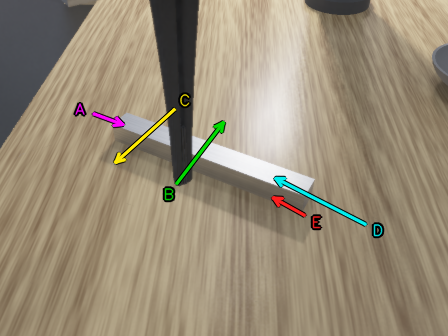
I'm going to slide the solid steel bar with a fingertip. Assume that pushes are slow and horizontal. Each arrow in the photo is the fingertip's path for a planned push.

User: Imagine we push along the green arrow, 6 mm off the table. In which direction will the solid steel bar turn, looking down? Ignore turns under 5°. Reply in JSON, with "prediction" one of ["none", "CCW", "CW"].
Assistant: {"prediction": "CW"}
